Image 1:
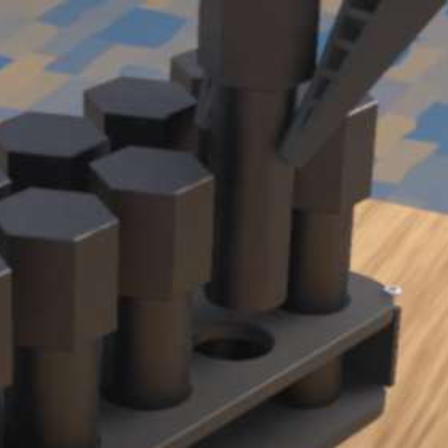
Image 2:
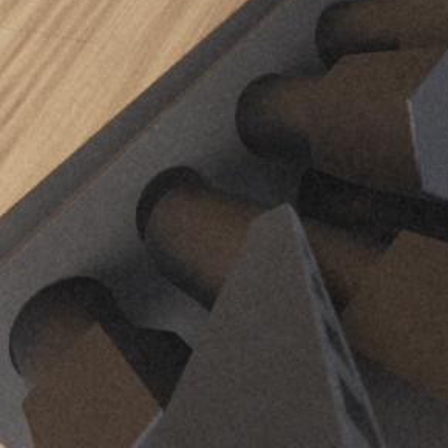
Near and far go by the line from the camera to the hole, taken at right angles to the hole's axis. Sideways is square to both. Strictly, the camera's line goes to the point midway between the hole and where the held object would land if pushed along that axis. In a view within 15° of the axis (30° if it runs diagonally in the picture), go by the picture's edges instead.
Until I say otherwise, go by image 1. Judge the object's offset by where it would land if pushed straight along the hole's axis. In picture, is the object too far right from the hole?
Yes
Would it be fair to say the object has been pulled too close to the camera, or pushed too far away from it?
pushed
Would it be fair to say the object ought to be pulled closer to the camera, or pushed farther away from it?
pulled
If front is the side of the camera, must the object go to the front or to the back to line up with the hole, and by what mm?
To the front, 2.9 mm.
